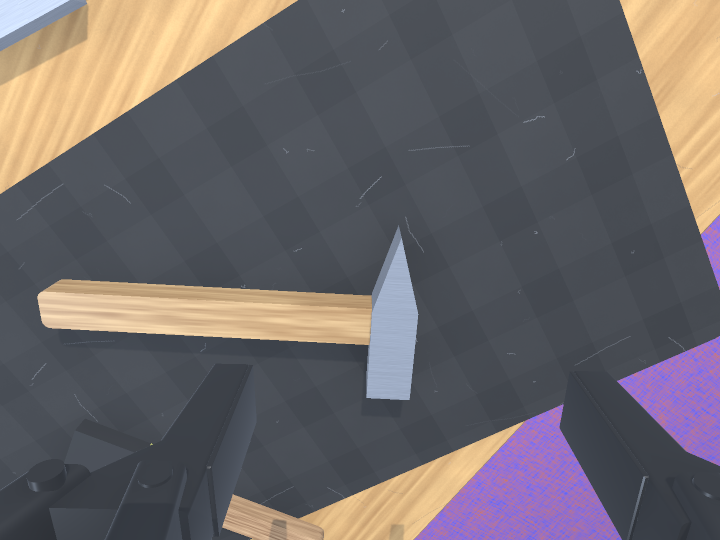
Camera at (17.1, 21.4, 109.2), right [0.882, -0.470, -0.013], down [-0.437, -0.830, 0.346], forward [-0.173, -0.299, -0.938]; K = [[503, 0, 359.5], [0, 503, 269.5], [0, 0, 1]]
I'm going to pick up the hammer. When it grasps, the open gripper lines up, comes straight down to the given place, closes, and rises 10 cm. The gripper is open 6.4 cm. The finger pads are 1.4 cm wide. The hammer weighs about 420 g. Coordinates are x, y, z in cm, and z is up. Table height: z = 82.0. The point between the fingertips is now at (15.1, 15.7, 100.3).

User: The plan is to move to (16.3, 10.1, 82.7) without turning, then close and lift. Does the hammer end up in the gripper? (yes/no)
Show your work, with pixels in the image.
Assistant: Open fingertips: (391, 279) and (505, 281)
Their height above the table: 0.7 cm
Way in: a finger hits the hammer at (392, 302).
Answer: no

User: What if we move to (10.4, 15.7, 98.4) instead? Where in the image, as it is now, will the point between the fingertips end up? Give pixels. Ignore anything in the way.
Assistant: (242, 423)

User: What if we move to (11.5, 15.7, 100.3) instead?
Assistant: (261, 461)
